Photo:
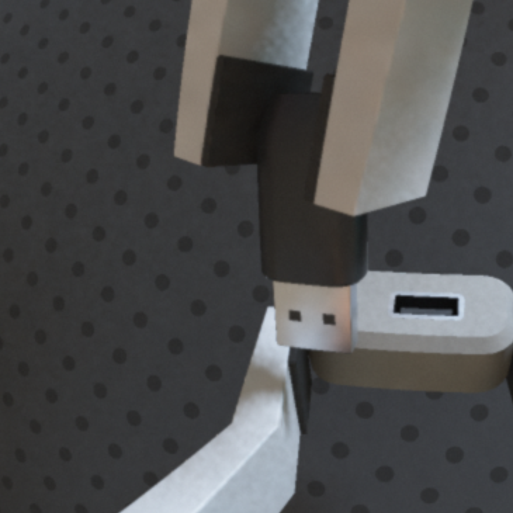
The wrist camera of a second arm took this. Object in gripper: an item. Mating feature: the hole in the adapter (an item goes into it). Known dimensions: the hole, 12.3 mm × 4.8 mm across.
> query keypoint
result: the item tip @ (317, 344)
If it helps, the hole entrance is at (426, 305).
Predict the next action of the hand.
Tilt the item's back end 3 deg left and 25 deg toward the camera, pivoting on its tip. Roll it 3 deg counterclockwise, as seen from its back end. Shift the item 18.9 mm right and 16.0 mm away from the camera. Then push it straight in.
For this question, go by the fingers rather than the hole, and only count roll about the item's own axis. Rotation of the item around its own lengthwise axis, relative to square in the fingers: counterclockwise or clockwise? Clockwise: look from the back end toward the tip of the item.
counterclockwise
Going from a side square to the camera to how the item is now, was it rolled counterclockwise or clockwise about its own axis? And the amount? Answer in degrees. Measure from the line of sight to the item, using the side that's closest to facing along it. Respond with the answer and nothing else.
clockwise, 17 deg
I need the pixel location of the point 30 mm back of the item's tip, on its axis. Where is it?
(312, 155)
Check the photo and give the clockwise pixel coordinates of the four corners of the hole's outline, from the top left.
(395, 294), (459, 297), (458, 316), (392, 313)
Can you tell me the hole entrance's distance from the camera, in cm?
10.8 cm
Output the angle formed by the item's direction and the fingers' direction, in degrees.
10 deg
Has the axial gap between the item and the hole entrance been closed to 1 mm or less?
no
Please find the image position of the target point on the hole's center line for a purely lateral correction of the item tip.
(427, 265)
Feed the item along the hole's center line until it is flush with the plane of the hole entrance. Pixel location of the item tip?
(324, 381)
